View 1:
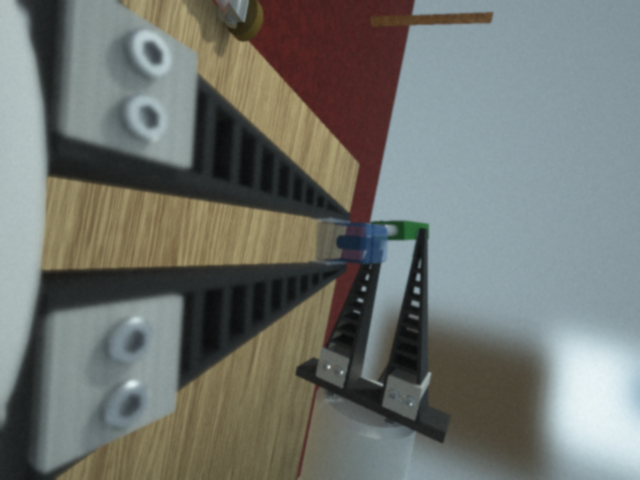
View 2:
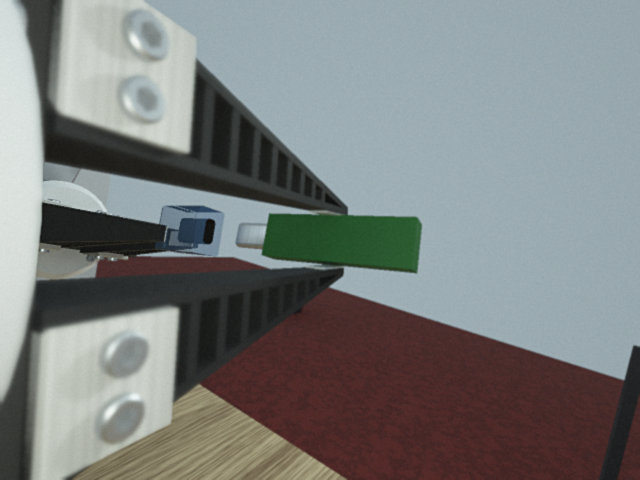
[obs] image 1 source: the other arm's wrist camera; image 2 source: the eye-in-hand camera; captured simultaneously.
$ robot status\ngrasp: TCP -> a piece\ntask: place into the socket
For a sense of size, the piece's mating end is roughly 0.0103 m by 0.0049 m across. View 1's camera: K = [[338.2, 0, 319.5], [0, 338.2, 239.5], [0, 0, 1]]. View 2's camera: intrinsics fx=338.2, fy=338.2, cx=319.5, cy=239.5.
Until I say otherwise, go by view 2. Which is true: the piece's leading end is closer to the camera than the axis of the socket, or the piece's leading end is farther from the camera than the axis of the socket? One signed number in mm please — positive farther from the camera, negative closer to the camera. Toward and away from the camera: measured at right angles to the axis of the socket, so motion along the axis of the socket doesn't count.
6.0
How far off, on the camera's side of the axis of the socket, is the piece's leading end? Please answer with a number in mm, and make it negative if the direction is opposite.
-6.0
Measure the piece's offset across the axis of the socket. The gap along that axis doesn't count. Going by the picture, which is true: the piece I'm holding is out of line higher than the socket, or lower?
lower
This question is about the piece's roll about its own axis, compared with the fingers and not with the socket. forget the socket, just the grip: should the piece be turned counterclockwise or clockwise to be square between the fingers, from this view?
counterclockwise
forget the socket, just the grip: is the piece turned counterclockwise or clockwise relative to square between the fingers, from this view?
clockwise
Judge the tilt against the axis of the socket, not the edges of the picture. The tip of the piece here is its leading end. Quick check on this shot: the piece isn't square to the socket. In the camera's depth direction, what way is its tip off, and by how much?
Toward the camera, 3°
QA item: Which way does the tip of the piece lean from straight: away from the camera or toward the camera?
The tip leans 3° toward the camera.
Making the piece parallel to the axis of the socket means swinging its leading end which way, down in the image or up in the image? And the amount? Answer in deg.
1° down
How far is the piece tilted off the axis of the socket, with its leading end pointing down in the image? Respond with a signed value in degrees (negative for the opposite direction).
-1
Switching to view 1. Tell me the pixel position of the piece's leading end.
(375, 230)
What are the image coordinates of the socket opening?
(364, 243)
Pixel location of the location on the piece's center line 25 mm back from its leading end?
(393, 230)
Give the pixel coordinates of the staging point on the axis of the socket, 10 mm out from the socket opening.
(373, 244)
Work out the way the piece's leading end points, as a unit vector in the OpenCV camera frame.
[-0.49, 0.01, -0.87]
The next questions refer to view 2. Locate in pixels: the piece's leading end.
(240, 234)
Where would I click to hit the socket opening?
(209, 231)
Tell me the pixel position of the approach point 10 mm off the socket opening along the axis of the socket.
(227, 232)
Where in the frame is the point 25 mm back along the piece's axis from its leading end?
(292, 238)
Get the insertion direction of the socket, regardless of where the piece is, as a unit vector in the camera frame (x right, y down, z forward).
[-0.87, -0.04, 0.49]
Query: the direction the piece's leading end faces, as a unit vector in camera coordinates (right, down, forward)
[-0.89, -0.06, 0.45]
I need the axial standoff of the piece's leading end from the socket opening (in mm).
11.6
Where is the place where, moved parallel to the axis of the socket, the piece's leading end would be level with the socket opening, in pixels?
(220, 234)
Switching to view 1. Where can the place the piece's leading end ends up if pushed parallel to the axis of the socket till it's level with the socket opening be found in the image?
(366, 228)
